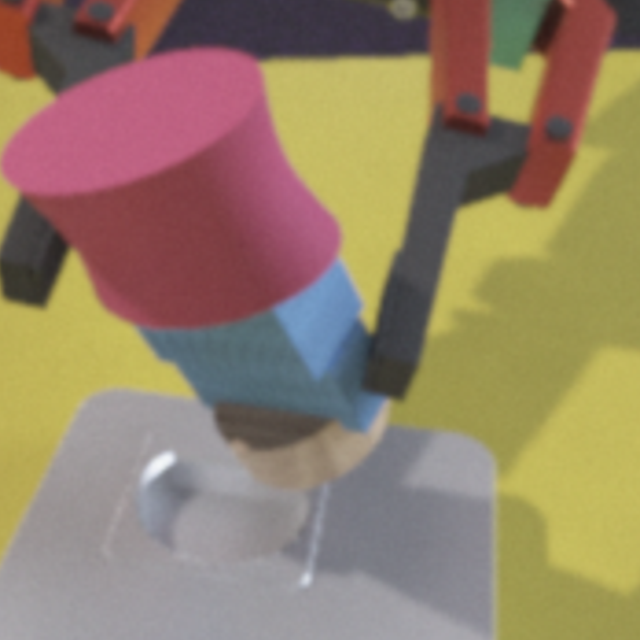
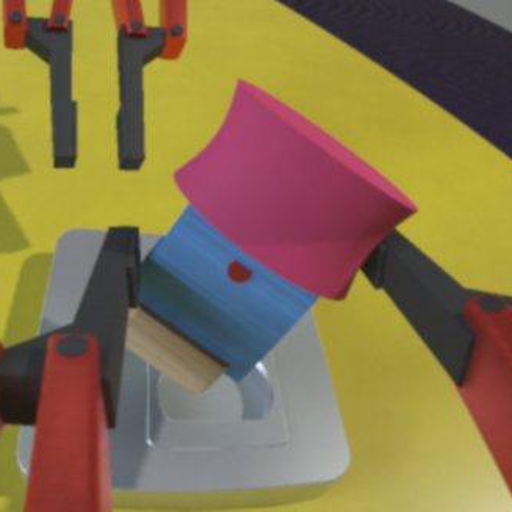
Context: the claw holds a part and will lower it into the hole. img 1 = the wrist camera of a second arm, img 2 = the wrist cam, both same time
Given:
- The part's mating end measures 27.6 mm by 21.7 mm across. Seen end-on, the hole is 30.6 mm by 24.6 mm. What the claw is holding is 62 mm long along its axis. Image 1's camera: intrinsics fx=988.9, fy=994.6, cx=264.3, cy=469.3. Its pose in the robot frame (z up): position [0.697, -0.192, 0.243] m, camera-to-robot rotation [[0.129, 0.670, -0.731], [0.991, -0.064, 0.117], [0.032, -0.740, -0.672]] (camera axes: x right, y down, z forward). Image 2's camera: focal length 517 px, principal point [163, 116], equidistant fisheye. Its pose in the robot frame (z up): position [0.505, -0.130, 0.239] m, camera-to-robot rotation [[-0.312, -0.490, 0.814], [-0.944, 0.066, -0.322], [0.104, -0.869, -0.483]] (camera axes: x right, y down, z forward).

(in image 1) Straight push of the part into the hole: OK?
No. Swing the part's tail end 28 degrees right and 7 degrees to the far side, pivoting on its tip. Roll it 24 degrees counterclockwise, as seen from its tail end. Move the part 15.5 mm left and 1.2 mm to the far side. Then guide it straight in.
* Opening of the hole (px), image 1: [224, 498]
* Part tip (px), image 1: [315, 427]
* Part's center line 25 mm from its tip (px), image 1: [249, 323]
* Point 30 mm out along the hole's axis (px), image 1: [224, 365]
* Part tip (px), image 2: [164, 351]
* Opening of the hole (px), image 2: [214, 388]
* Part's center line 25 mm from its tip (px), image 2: [226, 279]
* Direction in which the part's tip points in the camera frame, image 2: [-0.53, 0.81, 0.25]
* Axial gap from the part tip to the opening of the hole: 18.9 mm
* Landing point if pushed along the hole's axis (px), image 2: [156, 390]
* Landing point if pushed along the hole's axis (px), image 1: [308, 507]
